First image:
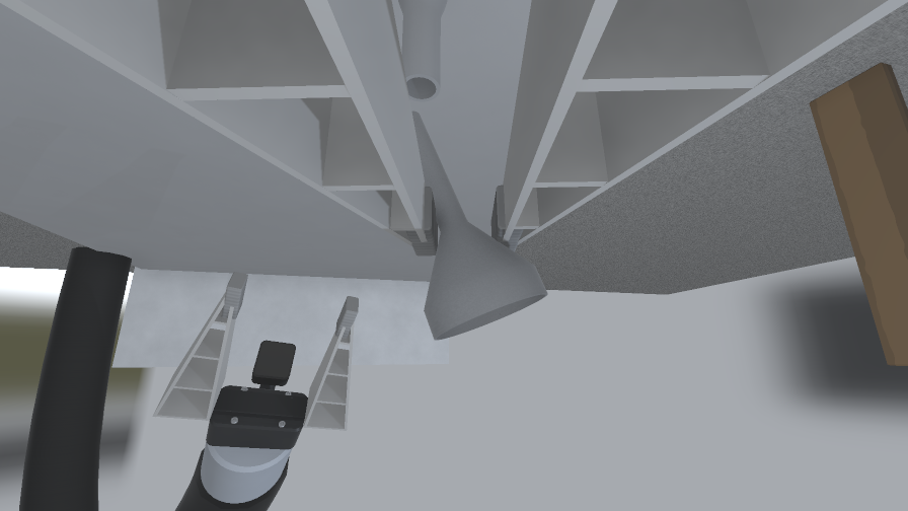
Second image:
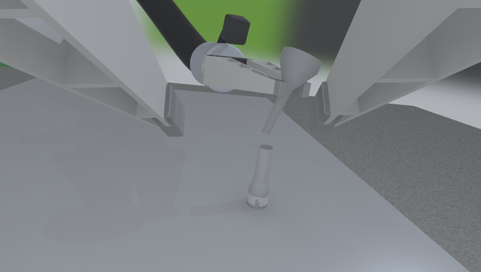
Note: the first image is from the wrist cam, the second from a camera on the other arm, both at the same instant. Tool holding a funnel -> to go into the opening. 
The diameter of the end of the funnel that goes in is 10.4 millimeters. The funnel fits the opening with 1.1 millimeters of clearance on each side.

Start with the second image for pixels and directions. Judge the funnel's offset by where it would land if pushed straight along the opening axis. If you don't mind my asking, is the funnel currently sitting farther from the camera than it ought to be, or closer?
closer
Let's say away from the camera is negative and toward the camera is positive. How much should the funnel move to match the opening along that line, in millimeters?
-1.1 mm
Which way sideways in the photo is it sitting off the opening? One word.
left
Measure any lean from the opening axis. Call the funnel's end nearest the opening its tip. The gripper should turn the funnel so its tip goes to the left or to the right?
So the tip goes to the right.
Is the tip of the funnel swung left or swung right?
It's swung left.
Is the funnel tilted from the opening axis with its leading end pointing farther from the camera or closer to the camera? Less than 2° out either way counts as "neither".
Closer
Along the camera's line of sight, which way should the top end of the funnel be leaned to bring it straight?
Toward the camera
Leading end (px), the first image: [409, 118]
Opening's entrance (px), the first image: [420, 88]
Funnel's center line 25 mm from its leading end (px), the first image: [431, 172]
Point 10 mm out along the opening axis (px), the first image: [419, 110]
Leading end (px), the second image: [265, 133]
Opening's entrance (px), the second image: [266, 147]
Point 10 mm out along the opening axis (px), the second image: [268, 138]
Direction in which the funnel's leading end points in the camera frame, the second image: [-0.43, 0.89, 0.14]
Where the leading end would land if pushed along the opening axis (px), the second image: [262, 146]
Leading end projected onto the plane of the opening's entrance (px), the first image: [410, 86]
